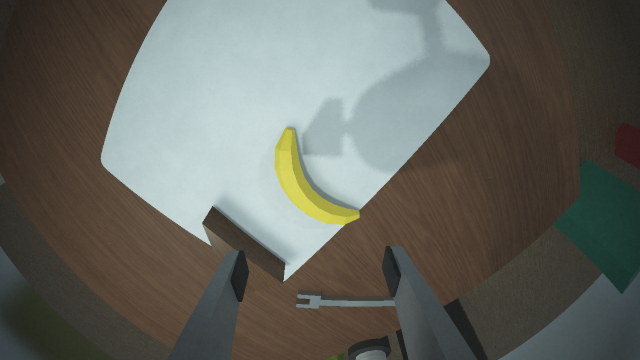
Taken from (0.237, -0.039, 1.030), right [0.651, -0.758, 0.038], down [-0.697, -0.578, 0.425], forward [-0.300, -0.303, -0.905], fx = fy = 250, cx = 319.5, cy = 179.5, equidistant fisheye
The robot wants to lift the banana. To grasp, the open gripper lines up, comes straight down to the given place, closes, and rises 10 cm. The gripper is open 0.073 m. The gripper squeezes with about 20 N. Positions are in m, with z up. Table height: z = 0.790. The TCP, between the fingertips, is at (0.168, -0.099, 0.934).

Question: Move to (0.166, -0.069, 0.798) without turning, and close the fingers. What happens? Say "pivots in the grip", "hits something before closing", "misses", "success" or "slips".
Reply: success

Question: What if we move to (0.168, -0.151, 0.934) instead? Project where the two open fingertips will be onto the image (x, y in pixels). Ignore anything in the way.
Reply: (320, 300) and (431, 288)

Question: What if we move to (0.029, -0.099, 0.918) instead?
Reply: (180, 322) and (253, 331)
